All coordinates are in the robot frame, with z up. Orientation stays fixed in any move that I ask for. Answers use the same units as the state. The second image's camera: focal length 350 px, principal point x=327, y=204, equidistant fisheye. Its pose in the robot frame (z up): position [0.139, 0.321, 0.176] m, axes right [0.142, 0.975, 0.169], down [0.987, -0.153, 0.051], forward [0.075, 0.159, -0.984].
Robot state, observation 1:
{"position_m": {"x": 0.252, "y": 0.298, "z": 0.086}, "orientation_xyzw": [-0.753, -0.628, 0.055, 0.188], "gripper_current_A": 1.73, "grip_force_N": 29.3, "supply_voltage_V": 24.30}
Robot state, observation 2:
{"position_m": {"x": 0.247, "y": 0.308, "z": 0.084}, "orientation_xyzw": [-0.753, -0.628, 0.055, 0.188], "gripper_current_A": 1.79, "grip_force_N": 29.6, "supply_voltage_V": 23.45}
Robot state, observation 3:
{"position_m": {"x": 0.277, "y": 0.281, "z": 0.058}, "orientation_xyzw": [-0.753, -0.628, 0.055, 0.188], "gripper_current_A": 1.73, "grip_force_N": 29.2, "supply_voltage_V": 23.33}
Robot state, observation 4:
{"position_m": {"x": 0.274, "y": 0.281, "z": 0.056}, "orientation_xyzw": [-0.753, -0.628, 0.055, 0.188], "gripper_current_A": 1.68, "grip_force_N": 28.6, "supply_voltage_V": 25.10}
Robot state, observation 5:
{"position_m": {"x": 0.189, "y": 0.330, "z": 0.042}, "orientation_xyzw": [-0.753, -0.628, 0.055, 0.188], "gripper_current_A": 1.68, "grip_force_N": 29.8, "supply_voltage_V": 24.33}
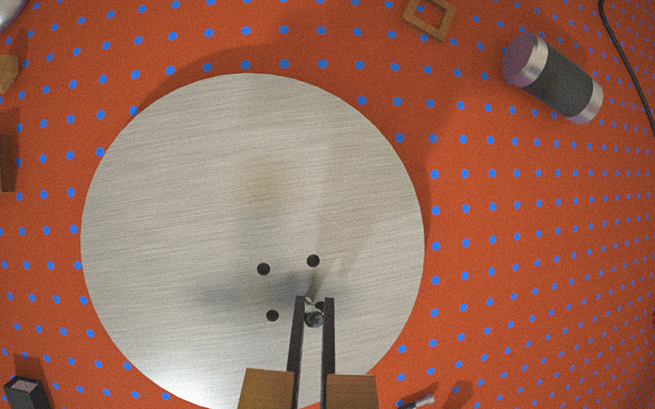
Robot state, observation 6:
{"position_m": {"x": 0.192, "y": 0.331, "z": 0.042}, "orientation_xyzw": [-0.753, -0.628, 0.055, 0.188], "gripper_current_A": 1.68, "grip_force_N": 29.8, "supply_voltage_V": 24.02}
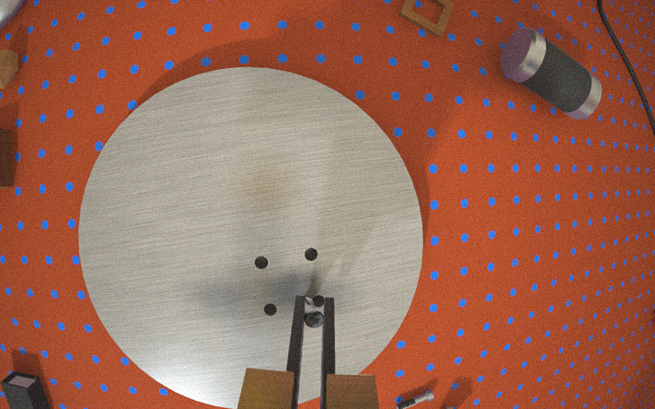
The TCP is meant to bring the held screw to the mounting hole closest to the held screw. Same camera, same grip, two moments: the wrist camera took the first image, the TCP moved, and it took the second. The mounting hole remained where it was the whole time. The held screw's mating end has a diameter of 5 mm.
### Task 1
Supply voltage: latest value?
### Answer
24.02 V
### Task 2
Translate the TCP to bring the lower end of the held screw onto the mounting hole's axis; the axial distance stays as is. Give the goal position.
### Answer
{"x": 0.193, "y": 0.336, "z": 0.042}
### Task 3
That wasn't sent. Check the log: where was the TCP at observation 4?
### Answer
{"x": 0.274, "y": 0.281, "z": 0.056}
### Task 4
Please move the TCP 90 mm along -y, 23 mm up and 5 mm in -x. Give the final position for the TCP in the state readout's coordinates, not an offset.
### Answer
{"x": 0.187, "y": 0.241, "z": 0.065}
